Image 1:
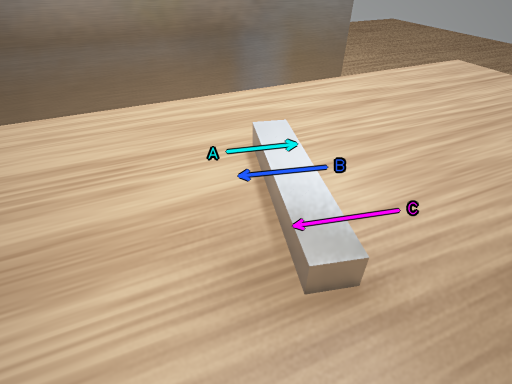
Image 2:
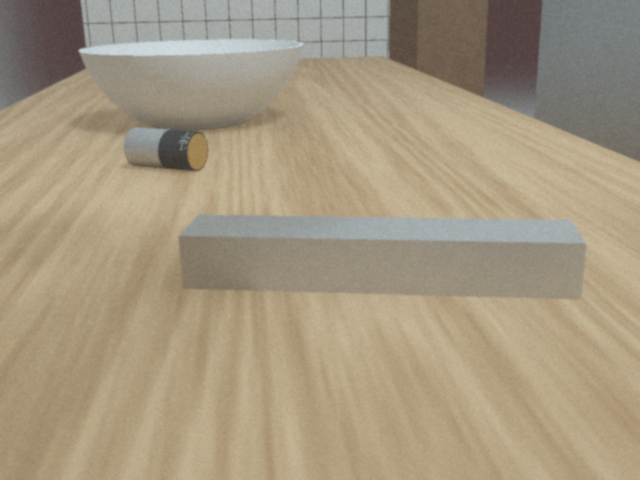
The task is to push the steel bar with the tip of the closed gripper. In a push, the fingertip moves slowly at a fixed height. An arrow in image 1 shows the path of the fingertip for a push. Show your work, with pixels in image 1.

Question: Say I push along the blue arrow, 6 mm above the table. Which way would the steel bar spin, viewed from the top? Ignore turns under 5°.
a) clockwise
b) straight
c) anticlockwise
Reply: Center of mass: (292, 183)
Path: (325, 167) to (240, 175)
Looking along the push, its line passes 22 mm right of the center of mass.
Pushing on the right turns it counterclockwise.
Answer: c
